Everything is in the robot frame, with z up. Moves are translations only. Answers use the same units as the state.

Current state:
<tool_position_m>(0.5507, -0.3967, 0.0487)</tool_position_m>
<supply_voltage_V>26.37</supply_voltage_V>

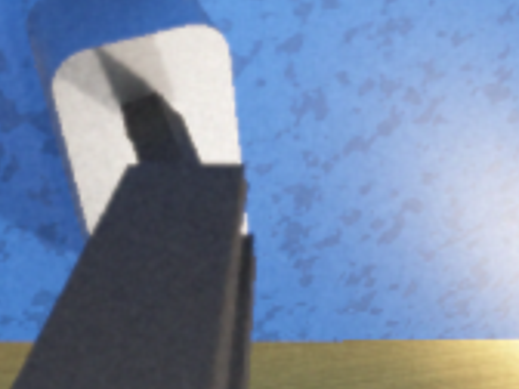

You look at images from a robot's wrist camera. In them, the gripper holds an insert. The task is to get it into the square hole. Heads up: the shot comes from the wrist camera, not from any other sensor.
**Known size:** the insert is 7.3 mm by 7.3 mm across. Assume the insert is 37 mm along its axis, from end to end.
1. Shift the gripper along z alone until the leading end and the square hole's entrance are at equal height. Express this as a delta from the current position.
(0.0000, 0.0000, -0.0011)
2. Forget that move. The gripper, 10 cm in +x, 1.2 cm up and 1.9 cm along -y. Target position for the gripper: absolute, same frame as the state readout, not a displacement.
(0.6507, -0.4157, 0.0607)
